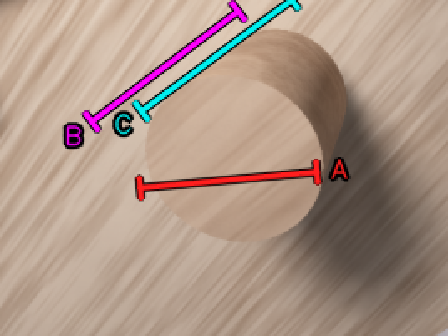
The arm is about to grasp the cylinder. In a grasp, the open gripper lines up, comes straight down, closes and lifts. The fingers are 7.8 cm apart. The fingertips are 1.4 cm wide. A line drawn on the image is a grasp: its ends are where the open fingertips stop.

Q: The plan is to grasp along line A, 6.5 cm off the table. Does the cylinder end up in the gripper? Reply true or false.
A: false
